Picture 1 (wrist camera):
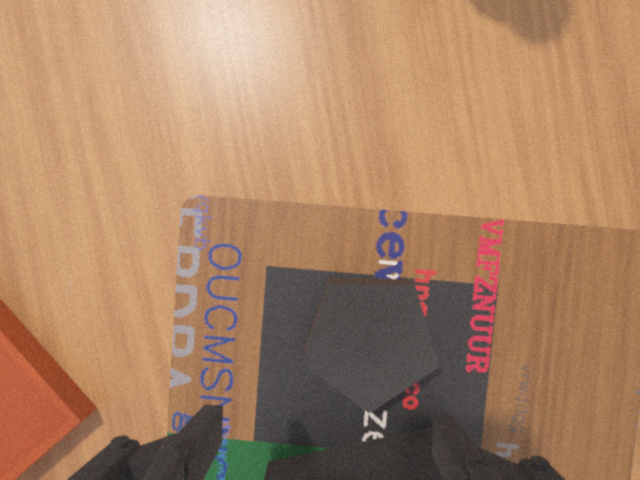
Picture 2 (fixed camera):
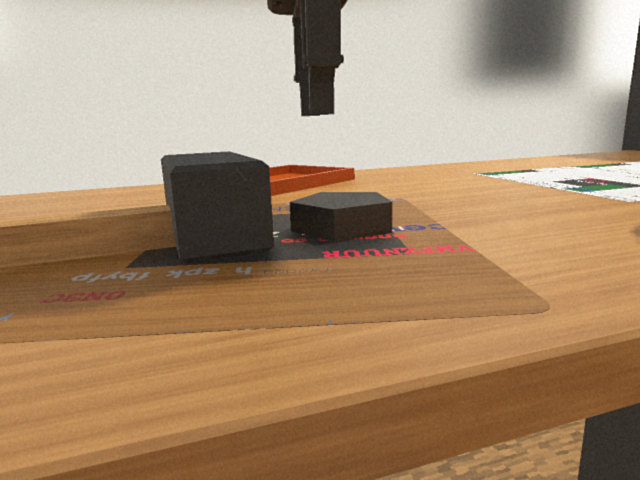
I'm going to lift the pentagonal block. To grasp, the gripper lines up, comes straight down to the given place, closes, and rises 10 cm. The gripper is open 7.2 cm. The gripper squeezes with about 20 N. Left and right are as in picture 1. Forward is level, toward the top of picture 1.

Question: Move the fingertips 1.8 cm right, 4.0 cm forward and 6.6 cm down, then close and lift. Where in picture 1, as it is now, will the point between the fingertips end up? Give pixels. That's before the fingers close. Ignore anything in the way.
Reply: [364, 282]

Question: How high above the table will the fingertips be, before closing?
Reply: 0.7 cm

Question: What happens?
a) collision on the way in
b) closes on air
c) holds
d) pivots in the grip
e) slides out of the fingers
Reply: c
